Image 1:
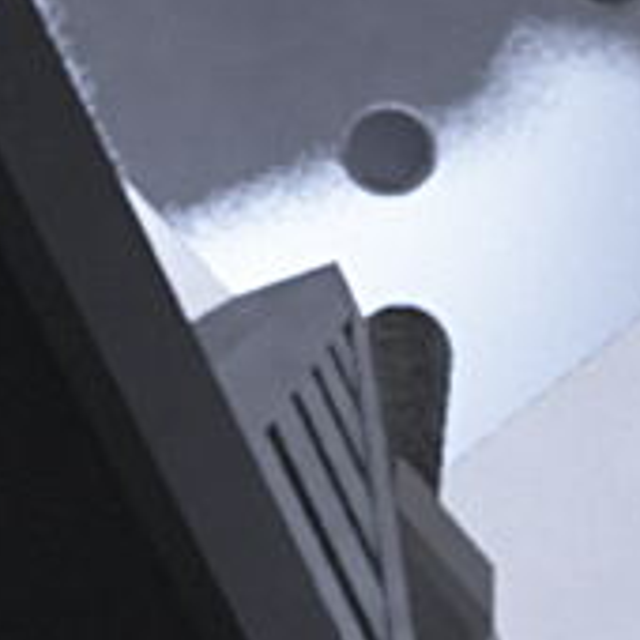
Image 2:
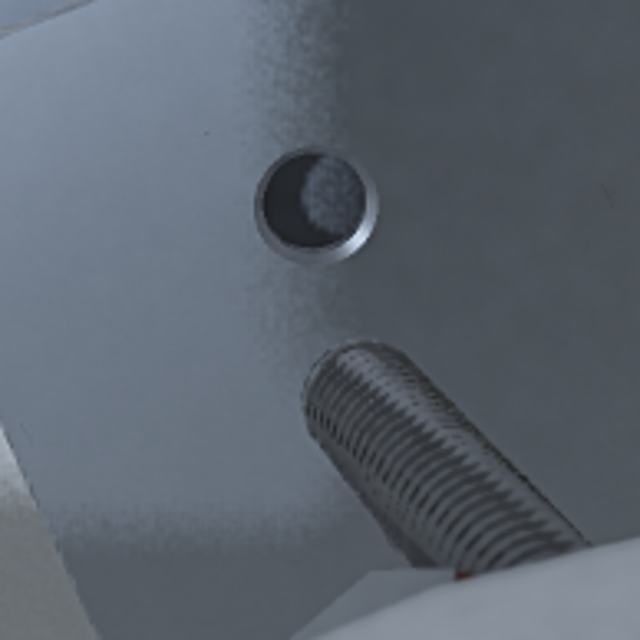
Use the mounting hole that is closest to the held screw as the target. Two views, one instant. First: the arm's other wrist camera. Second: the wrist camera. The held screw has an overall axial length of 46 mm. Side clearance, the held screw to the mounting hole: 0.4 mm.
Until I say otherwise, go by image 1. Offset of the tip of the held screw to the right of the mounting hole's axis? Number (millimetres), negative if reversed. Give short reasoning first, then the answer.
Tip at [402, 351], mounting hole at [389, 151]
Gap along the axis ≈ 41.6 mm
Pushed straight in, it lands at [398, 164]
Its miss has a component of 9.2 px to the right
Scale that way ≈ 9.62 px/mm
Offset = 9.2 / 9.62 = 1.0 mm
Final answer: 1.0
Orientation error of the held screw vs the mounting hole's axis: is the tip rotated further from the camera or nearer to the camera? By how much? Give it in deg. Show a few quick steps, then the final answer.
Tip at [402, 351]
10 mm back along its center line: [393, 394]
If it were straight, that would be at [403, 417]
The difference has a component of 22.3 px nearer to the camera
At about 13.15 px/mm, that's 22.3 / 13.15 = 1.7 mm
Its tail end leans asin(1.7 / 10) = 10° that way, so its tip points further from the camera
Final answer: Further, 10°
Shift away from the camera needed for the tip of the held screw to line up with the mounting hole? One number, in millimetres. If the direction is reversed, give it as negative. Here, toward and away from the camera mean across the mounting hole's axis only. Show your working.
Image 1: tip at [402, 351], mounting hole at [389, 151]
Image 2: tip at [357, 395], mounting hole at [315, 206]
Let g be the gap along the axis, d the offset away from image 1's camera, and s the offset to the right in image 1
s ≈ 1.0 mm
In image 1 it looks 15.2 mm out along the axis: 0.33 g + 0.94 d - 0.01 s = 15.2
In image 2 it looks 12.3 mm out along the axis: 0.3 g - 0.61 d + 0.73 s = 12.3
Solving: g = 41.7 mm, d = 1.5 mm
Final answer: -1.5
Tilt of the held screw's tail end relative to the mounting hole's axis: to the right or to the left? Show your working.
Tip at [402, 351]
10 mm back along its center line: [393, 394]
If it were straight, that would be at [403, 417]
The difference has a component of 9.9 px to the left
At about 14.3 px/mm, that's 9.9 / 14.3 = 0.7 mm
Its tail end leans asin(0.7 / 10) = 4° that way, so its tip points to the right
Final answer: Left
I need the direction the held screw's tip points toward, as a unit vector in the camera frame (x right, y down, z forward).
[0.13, -0.02, 0.99]
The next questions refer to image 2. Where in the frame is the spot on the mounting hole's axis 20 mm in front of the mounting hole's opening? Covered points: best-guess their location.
[344, 281]
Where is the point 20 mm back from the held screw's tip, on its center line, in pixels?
[468, 520]
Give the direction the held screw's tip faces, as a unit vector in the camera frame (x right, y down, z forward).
[-0.31, -0.18, 0.93]
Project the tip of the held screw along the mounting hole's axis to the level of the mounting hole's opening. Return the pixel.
[295, 211]
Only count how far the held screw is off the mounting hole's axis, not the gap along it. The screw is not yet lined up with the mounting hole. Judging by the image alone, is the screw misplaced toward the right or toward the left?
Toward the left
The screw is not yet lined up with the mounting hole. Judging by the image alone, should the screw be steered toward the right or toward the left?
Toward the right
